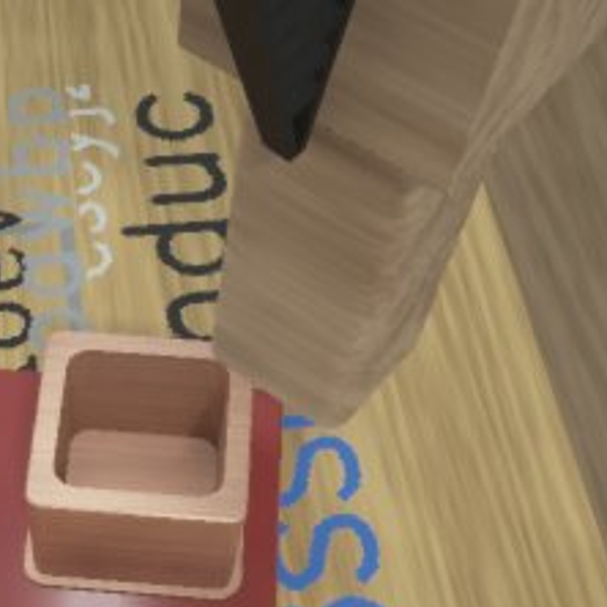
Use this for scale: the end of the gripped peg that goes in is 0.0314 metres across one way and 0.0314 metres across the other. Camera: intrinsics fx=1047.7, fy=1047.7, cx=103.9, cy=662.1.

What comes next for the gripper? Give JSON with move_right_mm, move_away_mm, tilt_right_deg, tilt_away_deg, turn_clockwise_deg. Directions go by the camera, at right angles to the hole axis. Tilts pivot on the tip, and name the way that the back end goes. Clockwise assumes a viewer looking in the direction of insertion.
{"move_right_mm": -29.8, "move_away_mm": -24.5, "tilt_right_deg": 0, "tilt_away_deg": 0, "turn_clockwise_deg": -35}
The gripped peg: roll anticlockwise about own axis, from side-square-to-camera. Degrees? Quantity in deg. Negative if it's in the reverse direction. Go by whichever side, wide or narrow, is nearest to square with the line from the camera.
-24
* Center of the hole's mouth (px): (143, 420)
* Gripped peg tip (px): (314, 342)
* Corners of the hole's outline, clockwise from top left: (68, 348), (231, 360), (223, 499), (50, 485)
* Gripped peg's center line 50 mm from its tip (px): (375, 117)
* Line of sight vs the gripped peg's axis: 42°
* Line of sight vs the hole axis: 37°
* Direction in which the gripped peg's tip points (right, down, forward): [0.00, 0.40, 0.92]
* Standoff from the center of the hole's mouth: 0.2 mm
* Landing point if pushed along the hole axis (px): (314, 342)
